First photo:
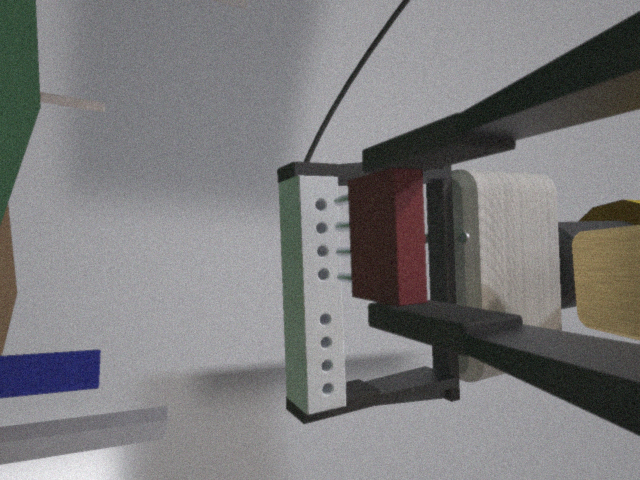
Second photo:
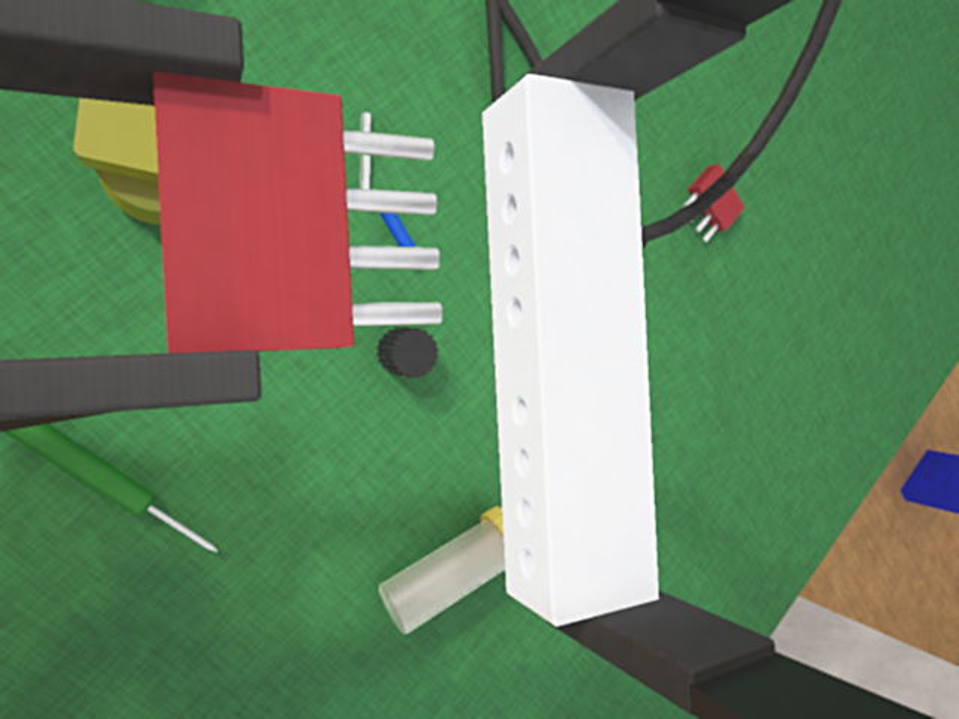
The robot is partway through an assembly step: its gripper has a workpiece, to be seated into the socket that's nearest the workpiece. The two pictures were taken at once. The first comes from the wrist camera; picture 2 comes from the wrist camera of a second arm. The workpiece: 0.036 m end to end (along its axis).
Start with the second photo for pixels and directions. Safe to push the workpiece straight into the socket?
Yes. It's lined up and straight, so slide it straight in.
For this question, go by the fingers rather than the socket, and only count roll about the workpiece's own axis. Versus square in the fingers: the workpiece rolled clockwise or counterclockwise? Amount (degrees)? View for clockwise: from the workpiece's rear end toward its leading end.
0.0°
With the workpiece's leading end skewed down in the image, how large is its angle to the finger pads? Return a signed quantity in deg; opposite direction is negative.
0.0
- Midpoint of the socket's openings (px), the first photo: (322, 239)
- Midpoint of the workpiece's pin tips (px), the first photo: (339, 239)
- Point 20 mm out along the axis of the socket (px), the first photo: (351, 238)
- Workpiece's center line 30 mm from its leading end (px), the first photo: (396, 237)
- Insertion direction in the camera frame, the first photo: [-0.44, 0.02, 0.90]
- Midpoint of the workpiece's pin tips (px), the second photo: (433, 231)
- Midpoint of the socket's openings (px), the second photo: (510, 234)
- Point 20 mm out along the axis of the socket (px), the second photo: (386, 229)
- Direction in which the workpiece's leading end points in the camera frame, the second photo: [0.90, -0.05, 0.43]
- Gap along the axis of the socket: 12.8 mm
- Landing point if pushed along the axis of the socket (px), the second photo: (510, 234)
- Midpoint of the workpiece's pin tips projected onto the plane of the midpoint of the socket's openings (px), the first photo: (322, 239)
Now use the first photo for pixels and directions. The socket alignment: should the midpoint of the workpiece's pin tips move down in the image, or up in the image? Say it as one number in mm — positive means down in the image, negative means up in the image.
0.0
